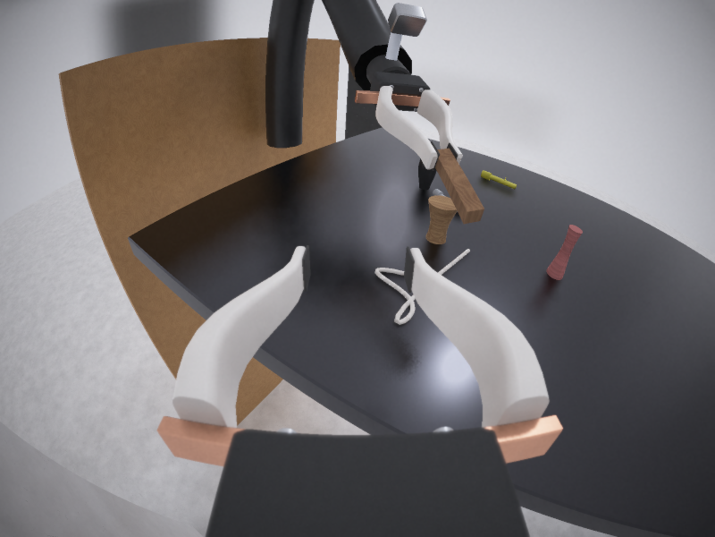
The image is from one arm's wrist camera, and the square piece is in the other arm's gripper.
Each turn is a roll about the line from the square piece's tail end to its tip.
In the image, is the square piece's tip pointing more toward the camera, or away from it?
Toward
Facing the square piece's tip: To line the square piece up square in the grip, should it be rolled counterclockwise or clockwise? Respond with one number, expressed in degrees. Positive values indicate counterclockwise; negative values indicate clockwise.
-12
